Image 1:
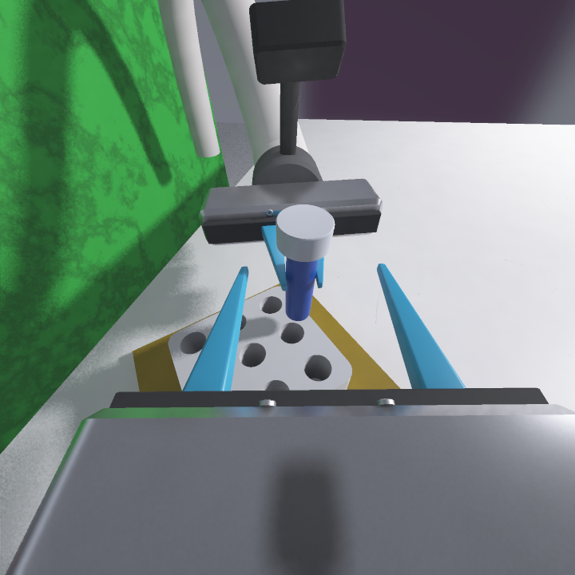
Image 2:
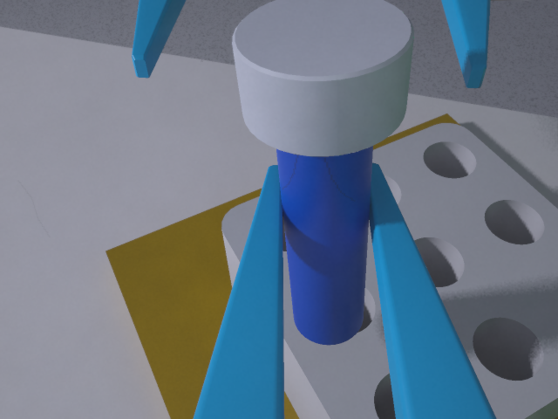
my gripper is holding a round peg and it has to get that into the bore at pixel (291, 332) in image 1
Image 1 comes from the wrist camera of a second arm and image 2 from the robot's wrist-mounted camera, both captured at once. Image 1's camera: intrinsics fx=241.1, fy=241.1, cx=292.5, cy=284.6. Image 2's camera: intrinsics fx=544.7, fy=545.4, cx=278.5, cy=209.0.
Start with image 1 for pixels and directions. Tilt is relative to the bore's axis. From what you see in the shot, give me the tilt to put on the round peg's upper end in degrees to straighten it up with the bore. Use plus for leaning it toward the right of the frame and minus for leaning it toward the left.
-3°

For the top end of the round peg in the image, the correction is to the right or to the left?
left

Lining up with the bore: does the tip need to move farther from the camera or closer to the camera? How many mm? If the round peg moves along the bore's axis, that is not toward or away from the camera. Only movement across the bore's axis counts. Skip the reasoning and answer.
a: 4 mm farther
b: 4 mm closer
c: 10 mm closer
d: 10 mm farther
c

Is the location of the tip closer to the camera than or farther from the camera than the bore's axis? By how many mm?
10 mm farther

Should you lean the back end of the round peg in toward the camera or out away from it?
away

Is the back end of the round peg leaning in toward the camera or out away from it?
toward

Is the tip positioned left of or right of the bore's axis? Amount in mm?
5 mm right

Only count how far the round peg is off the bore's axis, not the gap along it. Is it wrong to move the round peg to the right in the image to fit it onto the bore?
Yes
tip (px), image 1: [297, 310]
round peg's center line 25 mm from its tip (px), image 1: [299, 289]
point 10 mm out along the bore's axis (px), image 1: [291, 325]
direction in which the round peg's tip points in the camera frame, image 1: [-0.03, 0.63, 0.77]
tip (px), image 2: [328, 314]
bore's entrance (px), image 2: [343, 305]
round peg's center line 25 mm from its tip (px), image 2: [326, 252]
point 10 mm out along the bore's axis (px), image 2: [345, 287]
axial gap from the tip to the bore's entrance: 13 mm
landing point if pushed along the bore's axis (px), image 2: [326, 337]
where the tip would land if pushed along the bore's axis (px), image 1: [297, 321]
